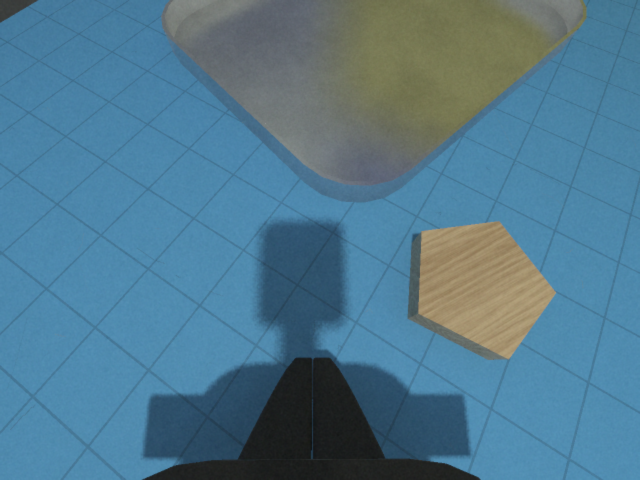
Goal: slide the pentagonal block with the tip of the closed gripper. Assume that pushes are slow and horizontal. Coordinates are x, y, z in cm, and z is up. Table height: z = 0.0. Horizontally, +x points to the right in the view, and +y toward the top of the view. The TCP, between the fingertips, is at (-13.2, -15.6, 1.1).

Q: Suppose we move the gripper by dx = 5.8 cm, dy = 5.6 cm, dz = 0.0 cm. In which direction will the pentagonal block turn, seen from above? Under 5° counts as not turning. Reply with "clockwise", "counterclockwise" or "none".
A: clockwise

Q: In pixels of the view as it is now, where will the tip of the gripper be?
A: (429, 245)
